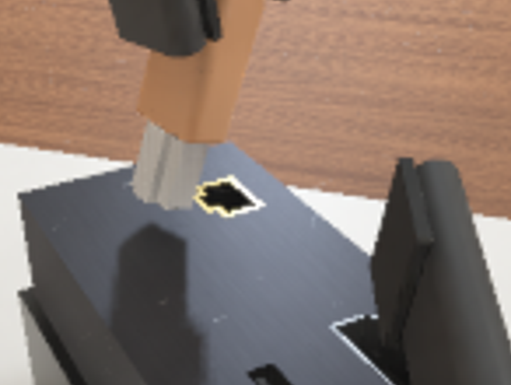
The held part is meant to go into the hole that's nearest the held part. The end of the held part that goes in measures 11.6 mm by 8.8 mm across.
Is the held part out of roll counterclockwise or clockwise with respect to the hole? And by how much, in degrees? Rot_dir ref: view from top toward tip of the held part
Hard to tell from this view: somewhere between 6 deg clockwise and 23 deg counterclockwise. I'd look again from closer, or from another side.
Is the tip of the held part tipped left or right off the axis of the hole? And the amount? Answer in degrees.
16 deg left
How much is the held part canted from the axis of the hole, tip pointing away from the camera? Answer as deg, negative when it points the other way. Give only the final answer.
-8
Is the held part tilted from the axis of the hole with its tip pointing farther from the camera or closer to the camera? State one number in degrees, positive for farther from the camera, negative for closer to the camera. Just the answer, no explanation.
-8
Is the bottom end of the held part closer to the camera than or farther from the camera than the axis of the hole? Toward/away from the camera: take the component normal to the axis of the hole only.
closer
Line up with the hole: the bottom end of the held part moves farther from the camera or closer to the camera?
farther
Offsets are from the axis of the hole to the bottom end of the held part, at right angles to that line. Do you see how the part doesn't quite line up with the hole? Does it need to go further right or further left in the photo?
It needs to go further right.
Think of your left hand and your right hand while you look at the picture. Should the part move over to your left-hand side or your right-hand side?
It should move over to the right-hand side.
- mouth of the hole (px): x=228, y=196
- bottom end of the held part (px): x=161, y=196
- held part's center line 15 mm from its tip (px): x=179, y=126
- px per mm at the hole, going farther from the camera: 2.4
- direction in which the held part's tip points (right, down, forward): [-0.27, 0.87, 0.42]
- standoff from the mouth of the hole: 4 mm
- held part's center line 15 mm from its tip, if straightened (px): x=157, y=128
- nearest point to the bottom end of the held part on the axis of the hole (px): x=228, y=177
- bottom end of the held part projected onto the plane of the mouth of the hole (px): x=162, y=215
